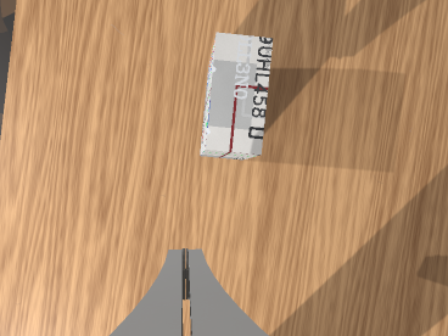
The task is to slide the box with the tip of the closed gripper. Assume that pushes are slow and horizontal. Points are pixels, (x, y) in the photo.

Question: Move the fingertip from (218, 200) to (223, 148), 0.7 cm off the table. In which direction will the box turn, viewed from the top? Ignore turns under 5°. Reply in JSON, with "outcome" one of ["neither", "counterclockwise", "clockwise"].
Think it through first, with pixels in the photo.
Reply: In the photo, it goes mostly up.
The center of mass is at (231, 105). Projected to the push's height, it's at (226, 112).
The push's line passes through the center of mass.
Pushing up, through the center of mass, slides it with almost no turn.
Answer: {"outcome": "neither"}
